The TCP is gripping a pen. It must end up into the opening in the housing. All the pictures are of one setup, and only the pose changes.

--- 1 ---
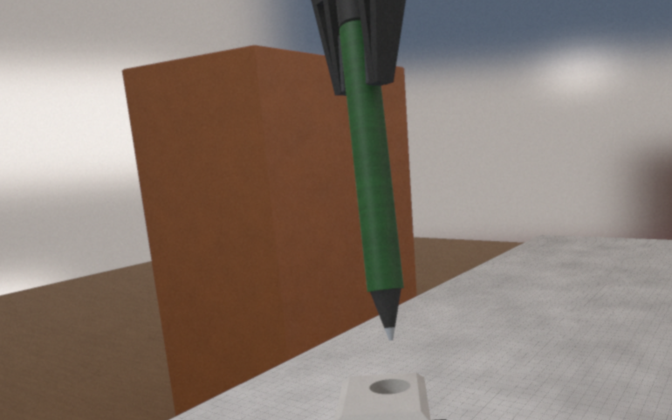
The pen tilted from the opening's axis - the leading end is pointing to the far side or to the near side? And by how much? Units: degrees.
14 degrees to the near side

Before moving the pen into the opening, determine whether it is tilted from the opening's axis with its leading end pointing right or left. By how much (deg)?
3 degrees right

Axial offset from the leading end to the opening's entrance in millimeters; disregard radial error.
13 mm

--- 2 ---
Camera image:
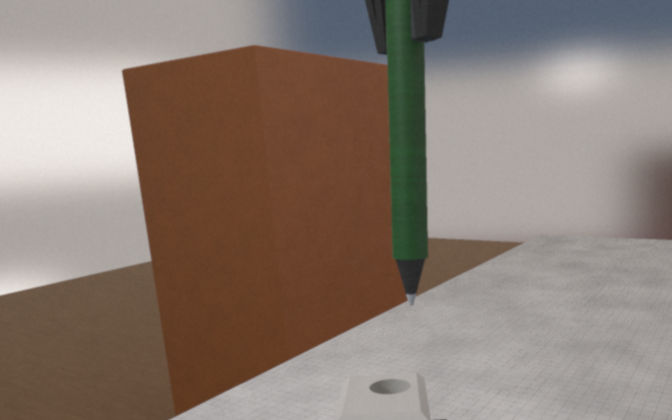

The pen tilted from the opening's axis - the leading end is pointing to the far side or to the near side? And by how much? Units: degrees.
1 degree to the near side

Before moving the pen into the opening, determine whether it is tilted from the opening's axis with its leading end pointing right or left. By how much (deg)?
1 degree left

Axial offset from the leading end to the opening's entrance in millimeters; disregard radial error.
20 mm

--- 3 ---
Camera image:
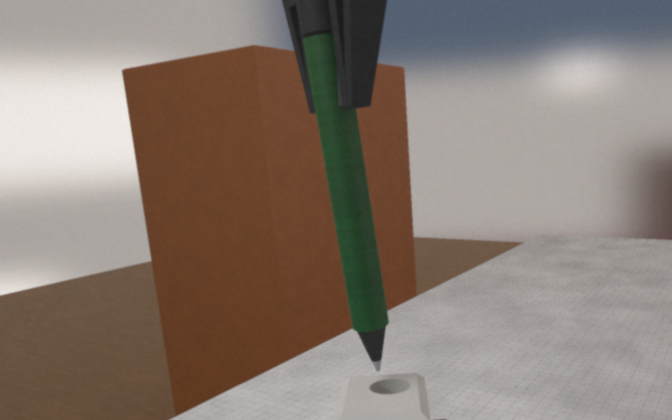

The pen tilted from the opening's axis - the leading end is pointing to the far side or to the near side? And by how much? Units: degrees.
5 degrees to the far side

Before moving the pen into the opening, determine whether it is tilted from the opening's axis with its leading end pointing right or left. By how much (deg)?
6 degrees right

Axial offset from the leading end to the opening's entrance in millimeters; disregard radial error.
3 mm

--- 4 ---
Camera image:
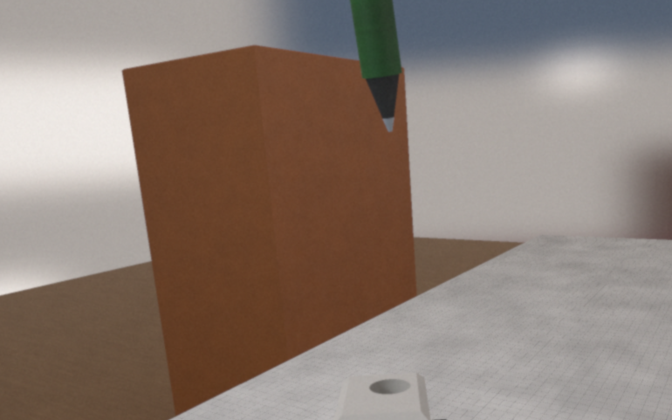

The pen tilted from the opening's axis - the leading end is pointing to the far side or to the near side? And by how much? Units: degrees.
12 degrees to the far side

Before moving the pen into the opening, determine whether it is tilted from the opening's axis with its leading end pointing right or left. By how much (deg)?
6 degrees right

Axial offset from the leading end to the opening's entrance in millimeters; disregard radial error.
70 mm

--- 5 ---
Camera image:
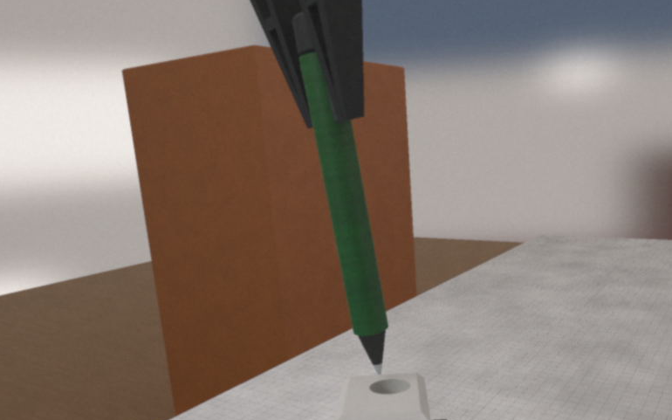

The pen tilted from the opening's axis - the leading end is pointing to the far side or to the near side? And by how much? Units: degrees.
3 degrees to the far side

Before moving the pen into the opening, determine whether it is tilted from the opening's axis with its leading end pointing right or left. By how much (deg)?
7 degrees right

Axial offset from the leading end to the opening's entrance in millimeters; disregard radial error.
0 mm

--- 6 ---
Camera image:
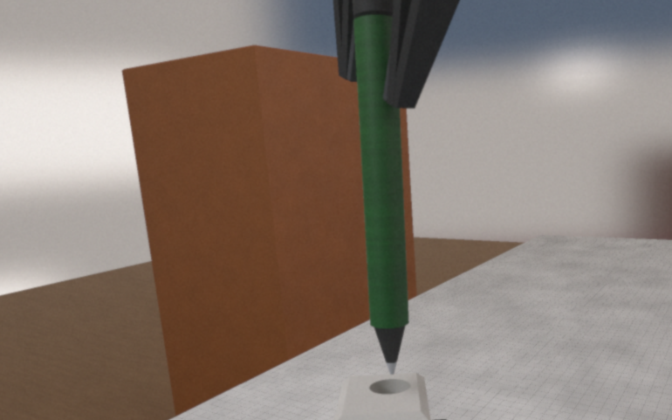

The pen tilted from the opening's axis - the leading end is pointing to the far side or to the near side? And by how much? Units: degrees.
0 degrees

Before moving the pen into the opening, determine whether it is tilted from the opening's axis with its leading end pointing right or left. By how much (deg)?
0 degrees

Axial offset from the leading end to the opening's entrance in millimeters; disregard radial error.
5 mm

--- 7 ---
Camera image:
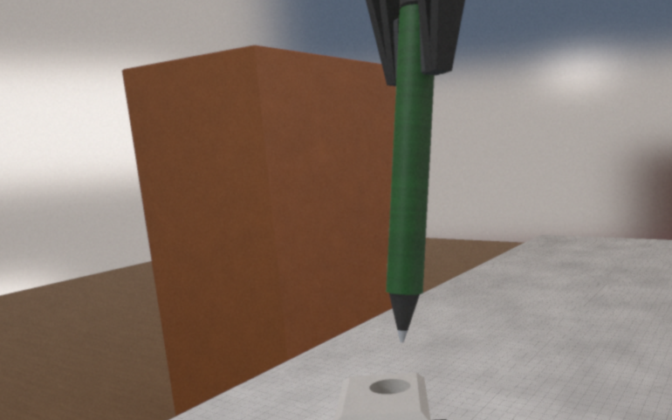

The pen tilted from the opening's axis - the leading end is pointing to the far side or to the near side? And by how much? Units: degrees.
5 degrees to the near side

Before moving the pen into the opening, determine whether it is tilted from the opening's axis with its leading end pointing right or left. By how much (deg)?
6 degrees left

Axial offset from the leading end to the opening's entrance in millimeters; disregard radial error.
12 mm

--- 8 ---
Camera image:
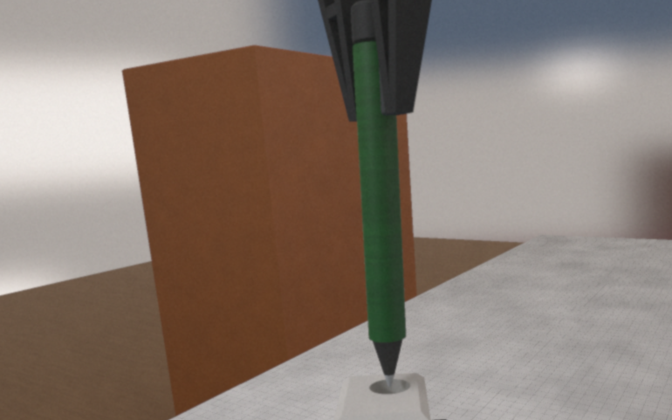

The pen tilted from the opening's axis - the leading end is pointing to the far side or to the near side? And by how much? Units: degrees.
0 degrees

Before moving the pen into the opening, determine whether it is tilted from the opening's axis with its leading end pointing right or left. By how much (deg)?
0 degrees

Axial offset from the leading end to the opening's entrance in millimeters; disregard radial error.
0 mm
